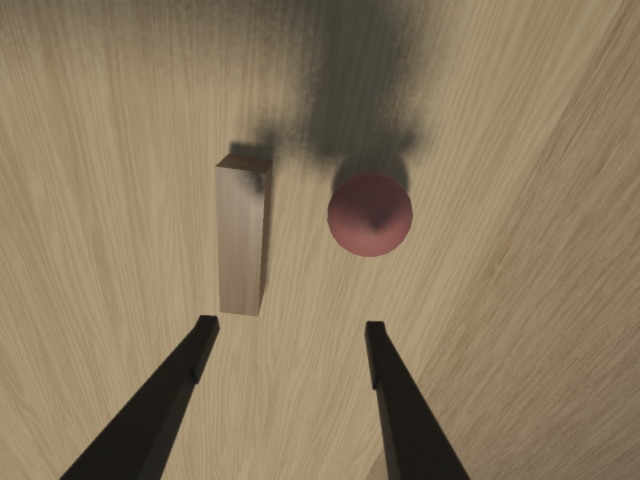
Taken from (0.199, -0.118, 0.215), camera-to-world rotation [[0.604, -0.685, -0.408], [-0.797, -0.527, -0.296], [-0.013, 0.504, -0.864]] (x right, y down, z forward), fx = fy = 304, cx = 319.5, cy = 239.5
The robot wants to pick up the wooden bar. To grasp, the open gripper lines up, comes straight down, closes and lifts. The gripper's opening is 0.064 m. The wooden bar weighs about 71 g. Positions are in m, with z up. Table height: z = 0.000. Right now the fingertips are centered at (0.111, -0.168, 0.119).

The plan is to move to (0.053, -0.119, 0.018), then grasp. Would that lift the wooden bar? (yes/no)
no

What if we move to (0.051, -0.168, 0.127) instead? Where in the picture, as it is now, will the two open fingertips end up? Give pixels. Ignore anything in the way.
(157, 404) and (285, 408)

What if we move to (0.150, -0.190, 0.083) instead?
(315, 247) and (440, 251)

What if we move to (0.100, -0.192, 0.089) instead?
(263, 314) and (377, 318)

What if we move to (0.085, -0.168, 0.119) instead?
(193, 353) and (328, 358)
